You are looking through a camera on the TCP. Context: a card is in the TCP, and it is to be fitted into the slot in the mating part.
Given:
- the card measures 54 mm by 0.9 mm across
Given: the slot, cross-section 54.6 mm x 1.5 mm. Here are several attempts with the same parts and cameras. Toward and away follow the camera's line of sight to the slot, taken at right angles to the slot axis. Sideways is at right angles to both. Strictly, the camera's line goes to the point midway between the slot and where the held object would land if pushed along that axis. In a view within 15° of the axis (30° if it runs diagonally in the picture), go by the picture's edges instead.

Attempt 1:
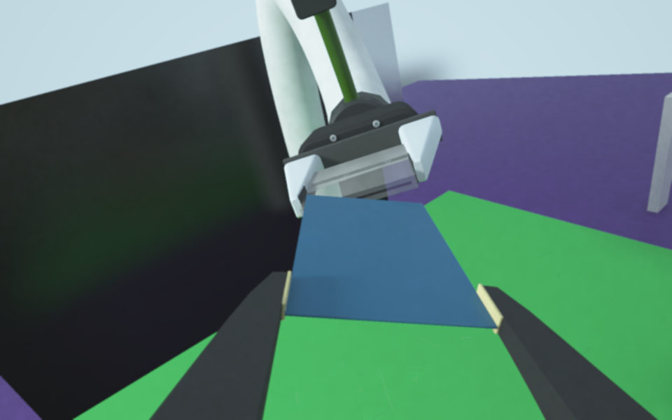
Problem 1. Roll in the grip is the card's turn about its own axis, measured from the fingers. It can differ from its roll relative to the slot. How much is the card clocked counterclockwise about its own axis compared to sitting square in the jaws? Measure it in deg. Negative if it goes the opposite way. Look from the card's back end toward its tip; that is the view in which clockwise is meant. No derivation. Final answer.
0

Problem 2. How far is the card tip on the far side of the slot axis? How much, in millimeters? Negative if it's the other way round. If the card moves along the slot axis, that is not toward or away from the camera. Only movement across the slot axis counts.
-3

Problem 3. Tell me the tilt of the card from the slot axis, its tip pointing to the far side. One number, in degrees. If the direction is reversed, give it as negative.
-1
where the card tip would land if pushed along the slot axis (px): [364, 192]
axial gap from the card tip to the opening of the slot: 10 mm

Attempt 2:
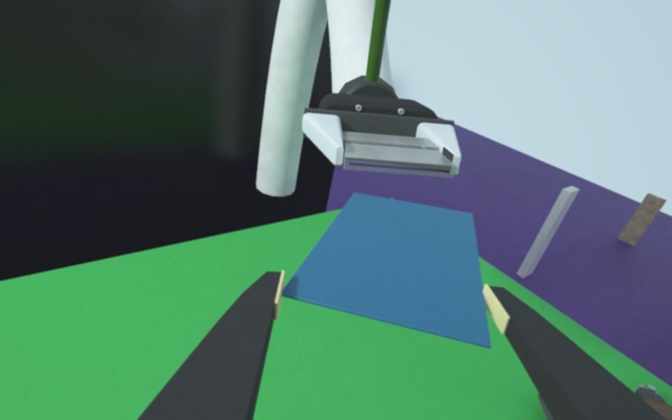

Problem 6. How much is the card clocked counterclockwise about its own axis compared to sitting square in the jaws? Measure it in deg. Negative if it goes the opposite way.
0

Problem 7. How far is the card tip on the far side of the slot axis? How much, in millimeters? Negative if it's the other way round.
+5

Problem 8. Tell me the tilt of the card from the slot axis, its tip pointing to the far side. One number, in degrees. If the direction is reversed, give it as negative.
+9
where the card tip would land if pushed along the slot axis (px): [398, 179]
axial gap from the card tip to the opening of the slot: 36 mm

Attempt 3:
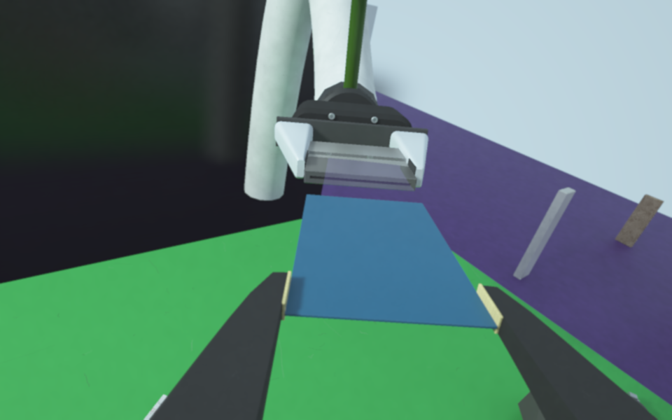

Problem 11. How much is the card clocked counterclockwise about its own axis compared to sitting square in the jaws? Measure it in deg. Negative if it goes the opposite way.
0

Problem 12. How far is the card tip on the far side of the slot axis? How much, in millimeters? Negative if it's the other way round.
0

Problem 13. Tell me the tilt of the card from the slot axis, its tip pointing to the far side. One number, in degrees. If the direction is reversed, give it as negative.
0
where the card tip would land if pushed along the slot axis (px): [360, 180]
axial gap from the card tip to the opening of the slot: 28 mm

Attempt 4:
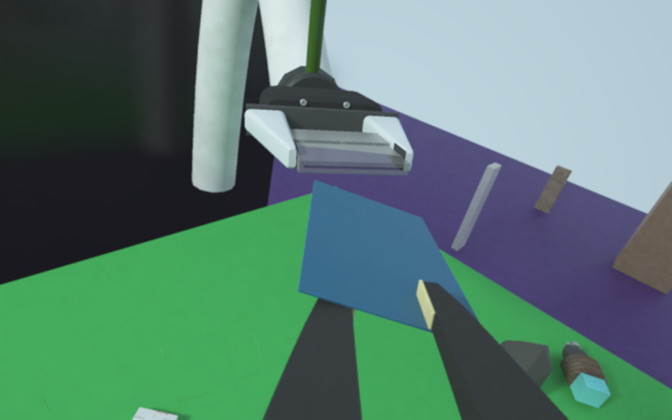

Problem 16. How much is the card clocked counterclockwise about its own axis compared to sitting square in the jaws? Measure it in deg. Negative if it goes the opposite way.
-16

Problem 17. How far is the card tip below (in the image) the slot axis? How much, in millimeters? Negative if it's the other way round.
+6

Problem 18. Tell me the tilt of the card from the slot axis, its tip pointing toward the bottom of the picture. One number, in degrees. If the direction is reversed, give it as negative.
+2
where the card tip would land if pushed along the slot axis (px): [354, 178]
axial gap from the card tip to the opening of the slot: 30 mm

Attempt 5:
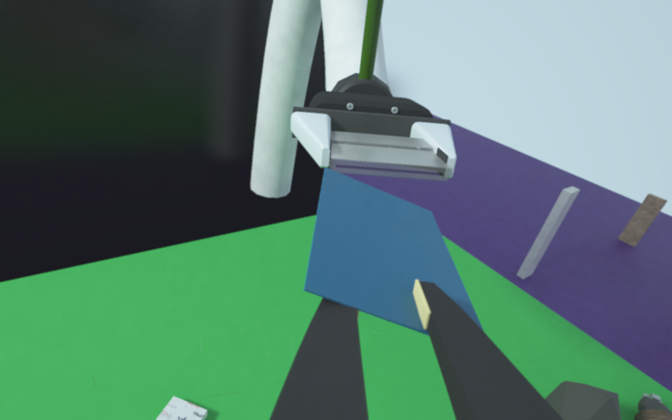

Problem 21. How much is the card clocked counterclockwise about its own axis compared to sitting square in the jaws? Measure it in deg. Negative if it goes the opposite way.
-19

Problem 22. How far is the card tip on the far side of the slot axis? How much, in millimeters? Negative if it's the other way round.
+1

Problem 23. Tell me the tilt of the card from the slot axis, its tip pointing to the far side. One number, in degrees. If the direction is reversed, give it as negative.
-3
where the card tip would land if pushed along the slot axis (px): [374, 178]
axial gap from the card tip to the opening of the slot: 19 mm

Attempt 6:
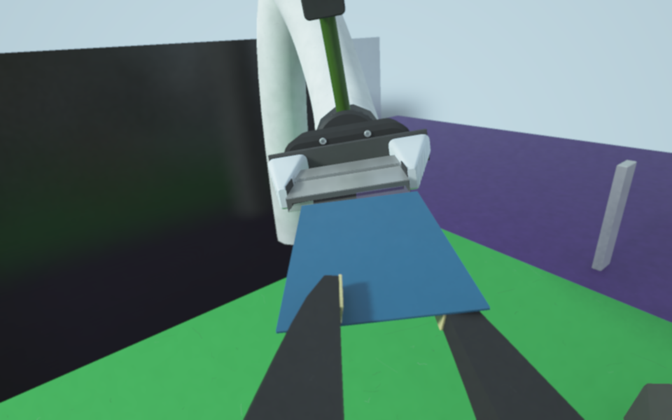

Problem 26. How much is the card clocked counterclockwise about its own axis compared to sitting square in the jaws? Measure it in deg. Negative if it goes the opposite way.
+12

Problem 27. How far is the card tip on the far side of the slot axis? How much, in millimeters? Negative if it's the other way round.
0

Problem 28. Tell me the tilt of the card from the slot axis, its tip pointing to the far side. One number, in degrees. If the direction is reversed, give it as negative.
-5
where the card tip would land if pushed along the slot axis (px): [358, 195]
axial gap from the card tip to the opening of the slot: 6 mm

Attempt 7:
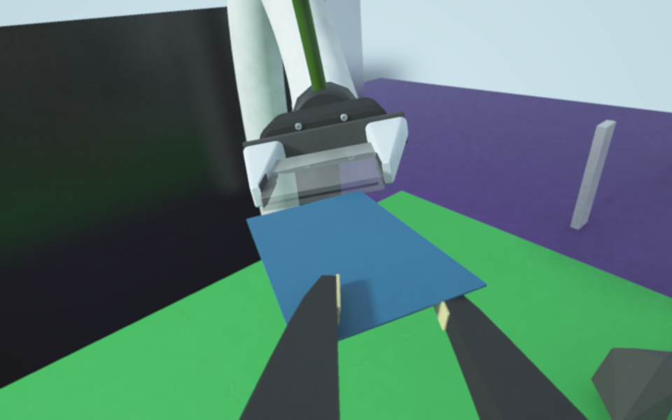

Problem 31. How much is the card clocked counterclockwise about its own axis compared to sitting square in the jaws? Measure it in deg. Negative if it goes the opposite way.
+12

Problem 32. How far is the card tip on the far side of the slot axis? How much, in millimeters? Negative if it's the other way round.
+3

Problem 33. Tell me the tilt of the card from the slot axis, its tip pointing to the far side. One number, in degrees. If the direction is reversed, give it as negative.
+4
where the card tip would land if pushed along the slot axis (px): [307, 197]
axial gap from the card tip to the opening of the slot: 10 mm
